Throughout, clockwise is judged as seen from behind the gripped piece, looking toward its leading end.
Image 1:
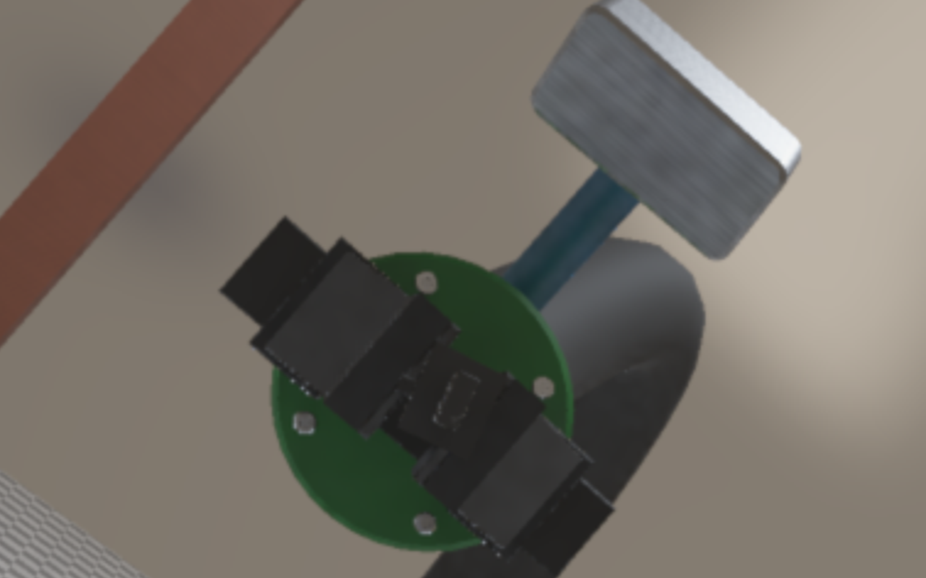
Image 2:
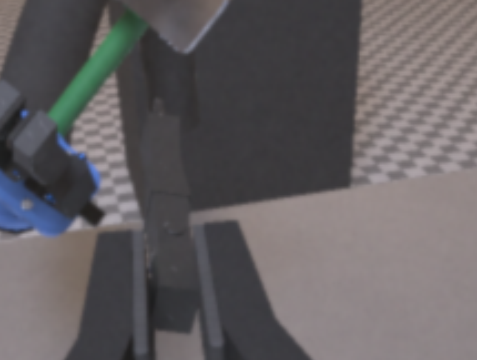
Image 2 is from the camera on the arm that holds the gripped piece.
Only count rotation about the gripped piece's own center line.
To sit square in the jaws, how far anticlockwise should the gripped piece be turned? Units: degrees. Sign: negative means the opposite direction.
15.6
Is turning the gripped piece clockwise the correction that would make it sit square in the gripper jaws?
no
